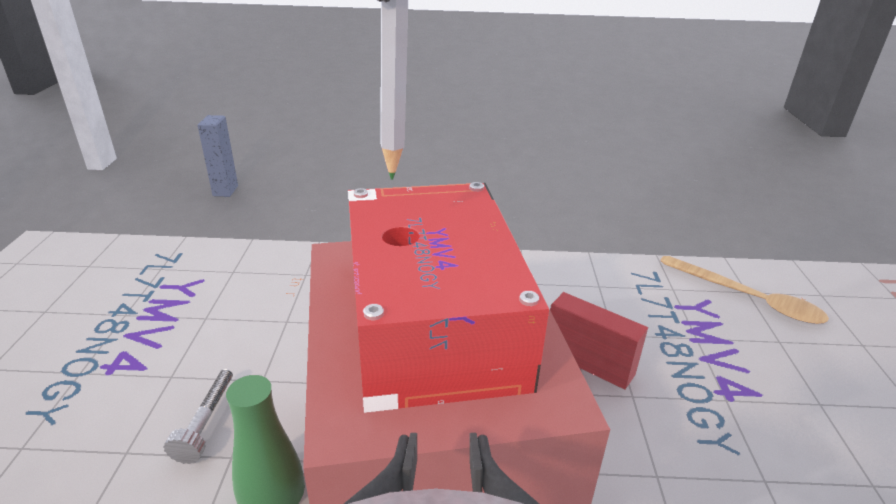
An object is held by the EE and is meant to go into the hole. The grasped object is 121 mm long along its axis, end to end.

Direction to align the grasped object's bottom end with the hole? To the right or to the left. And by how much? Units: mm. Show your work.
Bottom at (391, 179), hole at (400, 235)
Gap along the axis ≈ 26.9 mm
Pushed straight in, it lands at (393, 241)
Its miss has a component of 7.3 px to the left
Scale that way ≈ 2.52 px/mm
Offset = 7.3 / 2.52 = 2.9 mm
Answer: 2.9 mm right
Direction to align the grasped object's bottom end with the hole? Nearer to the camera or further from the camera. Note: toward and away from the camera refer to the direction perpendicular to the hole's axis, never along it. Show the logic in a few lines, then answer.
Bottom at (391, 179), hole at (400, 235)
Gap along the axis ≈ 26.9 mm
Pushed straight in, it lands at (393, 241)
Its miss has a component of 5.1 px nearer to the camera
Scale that way ≈ 1.32 px/mm
Offset = 5.1 / 1.32 = 3.9 mm
Answer: Further
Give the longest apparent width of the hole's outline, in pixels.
37
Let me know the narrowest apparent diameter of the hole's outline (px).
19
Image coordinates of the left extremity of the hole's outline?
(382, 236)
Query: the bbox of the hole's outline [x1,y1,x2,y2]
[382, 226, 419, 245]
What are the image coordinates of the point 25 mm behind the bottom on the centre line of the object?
(392, 114)
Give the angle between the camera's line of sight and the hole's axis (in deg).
59
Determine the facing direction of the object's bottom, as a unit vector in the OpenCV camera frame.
[-0.06, 0.84, 0.54]
